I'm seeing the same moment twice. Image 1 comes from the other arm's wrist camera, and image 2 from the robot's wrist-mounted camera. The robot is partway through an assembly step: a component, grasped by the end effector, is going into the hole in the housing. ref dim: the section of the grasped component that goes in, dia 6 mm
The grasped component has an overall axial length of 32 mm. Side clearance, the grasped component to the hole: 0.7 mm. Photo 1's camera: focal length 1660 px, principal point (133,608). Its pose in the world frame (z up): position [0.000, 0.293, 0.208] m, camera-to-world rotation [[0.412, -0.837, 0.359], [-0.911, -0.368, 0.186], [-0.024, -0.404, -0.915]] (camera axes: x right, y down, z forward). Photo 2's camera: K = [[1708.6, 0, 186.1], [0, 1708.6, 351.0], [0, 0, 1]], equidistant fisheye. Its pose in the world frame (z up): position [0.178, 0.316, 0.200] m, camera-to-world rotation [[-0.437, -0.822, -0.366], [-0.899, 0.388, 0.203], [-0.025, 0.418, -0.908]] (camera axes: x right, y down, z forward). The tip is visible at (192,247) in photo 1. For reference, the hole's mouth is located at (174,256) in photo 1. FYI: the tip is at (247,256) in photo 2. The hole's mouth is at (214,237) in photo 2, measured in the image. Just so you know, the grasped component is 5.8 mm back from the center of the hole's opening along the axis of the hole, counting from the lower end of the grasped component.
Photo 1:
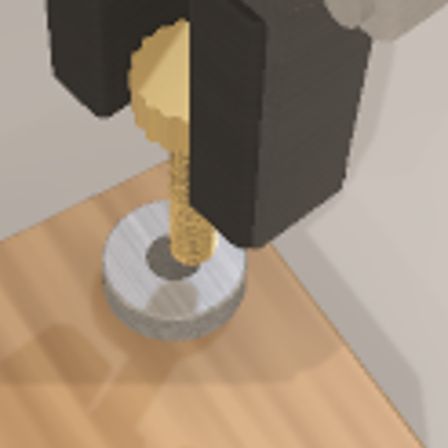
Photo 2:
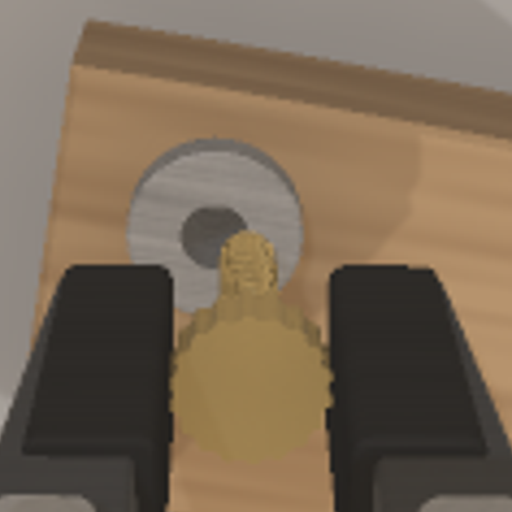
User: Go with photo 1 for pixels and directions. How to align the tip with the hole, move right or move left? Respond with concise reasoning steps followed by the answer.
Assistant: Tip at (192,247), hole at (174,256)
Gap along the axis ≈ 5.8 mm
Pushed straight in, it lands at (192,273)
Its miss has a component of 17.8 px right
Scale that way ≈ 7.66 px/mm
Offset = 17.8 / 7.66 = 2.3 mm
Answer: left
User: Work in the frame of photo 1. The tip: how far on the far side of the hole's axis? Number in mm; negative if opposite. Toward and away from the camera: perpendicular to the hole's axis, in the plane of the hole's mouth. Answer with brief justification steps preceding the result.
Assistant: Photo 1: tip at (192,247), hole at (174,256)
Photo 2: tip at (247,256), hole at (214,237)
Let g be the gap along the axis, d the offset away from photo 1's camera, and s the offset to the right in photo 1
s ≈ 2.3 mm
In photo 1 it looks 1.2 mm out along the axis: 0.58 g + 0.81 d - 0.01 s = 1.2
In photo 2 it looks 1.9 mm out along the axis: 0.36 g - 0.6 d - 0.72 s = 1.9
Solving: g = 5.7 mm, d = -2.5 mm
Answer: -2.5
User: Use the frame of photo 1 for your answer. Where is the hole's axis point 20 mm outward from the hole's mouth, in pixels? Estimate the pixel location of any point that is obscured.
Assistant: (174,157)
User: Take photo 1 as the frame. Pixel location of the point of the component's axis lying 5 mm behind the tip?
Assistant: (193,222)
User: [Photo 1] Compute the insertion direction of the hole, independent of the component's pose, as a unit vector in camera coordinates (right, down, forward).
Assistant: [0.02, 0.40, 0.91]
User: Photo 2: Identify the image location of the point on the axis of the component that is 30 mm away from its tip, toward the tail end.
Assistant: (250,381)
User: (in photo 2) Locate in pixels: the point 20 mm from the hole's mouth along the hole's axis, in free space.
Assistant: (212,310)
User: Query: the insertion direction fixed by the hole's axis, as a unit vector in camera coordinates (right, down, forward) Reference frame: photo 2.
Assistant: [0.02, -0.42, 0.91]
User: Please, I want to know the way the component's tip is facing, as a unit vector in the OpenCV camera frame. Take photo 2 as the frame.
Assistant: [0.02, -0.42, 0.91]
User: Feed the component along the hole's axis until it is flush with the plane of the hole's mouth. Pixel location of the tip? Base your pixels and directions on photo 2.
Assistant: (247,237)
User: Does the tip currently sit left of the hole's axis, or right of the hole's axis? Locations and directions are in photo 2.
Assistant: right
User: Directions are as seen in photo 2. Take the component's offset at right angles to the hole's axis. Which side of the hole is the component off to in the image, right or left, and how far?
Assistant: Right, 3.5 mm
